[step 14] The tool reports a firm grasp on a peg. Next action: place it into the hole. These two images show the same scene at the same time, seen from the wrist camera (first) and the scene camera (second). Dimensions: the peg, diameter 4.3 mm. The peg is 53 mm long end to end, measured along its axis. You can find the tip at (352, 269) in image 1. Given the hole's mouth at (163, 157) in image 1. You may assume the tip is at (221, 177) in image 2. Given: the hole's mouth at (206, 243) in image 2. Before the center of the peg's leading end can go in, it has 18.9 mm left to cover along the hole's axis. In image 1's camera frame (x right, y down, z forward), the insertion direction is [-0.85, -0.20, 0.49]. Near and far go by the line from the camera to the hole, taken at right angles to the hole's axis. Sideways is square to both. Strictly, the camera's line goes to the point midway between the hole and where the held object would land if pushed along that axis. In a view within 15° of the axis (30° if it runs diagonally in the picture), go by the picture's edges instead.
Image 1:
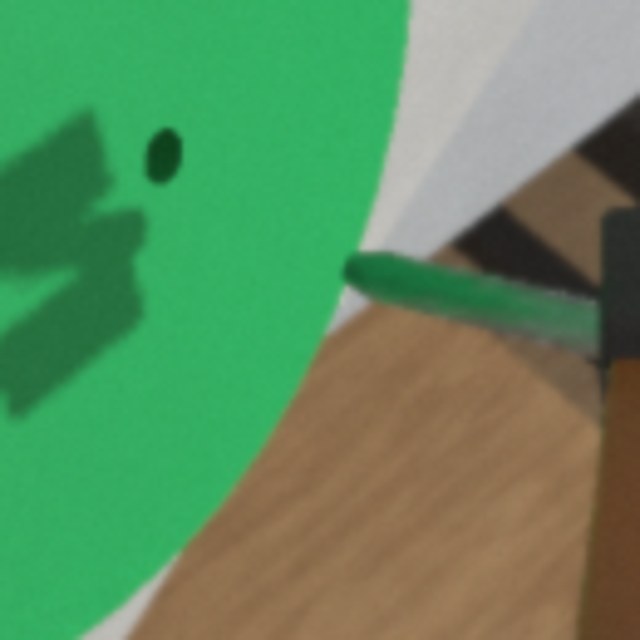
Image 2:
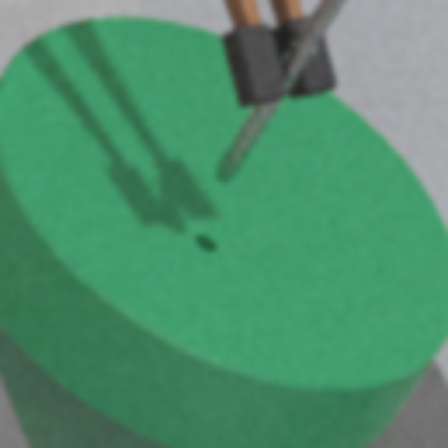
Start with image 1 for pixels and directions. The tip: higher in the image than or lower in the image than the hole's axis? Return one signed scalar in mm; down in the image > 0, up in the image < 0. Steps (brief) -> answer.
Tip at (352, 269), hole at (163, 157)
Gap along the axis ≈ 18.9 mm
Pushed straight in, it lands at (174, 222)
Its miss has a component of 60.7 px down in the image
Scale that way ≈ 11.83 px/mm
Offset = 60.7 / 11.83 = 5.1 mm
So: 5.1
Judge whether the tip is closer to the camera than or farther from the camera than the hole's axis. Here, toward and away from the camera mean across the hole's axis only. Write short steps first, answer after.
Image 1: tip at (352, 269), hole at (163, 157)
Image 2: tip at (221, 177), hole at (206, 243)
Let g be the gap along the axis, d the offset away from image 1's camera, and s the offset downward in image 1
s ≈ 5.1 mm
In image 1 it looks 16.9 mm out along the axis: 0.78 g + 0.63 d - 0.01 s = 16.9
In image 2 it looks 12.4 mm out along the axis: 0.81 g - 0.57 d - 0.15 s = 12.4
Solving: g = 18.8 mm, d = 3.6 mm
So: farther
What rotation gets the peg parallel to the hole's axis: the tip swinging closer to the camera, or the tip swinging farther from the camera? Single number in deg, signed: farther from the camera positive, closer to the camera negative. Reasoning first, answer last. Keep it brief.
If it were straight, the peg would be seen about 56° from end-on
It's seen about 57° from end-on
Its tail end leans 57 - 56 = 1° farther from the camera, so its tip points closer to the camera
So: 1
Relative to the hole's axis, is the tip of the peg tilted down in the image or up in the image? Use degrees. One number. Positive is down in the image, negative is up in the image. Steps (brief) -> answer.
Tip at (352, 269)
20 mm back along its center line: (563, 322)
If it were straight, that would be at (560, 324)
The difference has a component of 2.7 px up in the image
At about 12.91 px/mm, that's 2.7 / 12.91 = 0.2 mm
Its tail end leans asin(0.2 / 20) = 1° that way, so its tip points down in the image
So: 1
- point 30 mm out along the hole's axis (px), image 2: (271, 136)
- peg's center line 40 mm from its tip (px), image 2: (313, 32)
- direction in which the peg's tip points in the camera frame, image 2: [-0.40, 0.70, 0.59]
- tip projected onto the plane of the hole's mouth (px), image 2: (181, 244)
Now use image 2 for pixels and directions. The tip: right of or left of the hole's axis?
left
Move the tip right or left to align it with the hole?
right
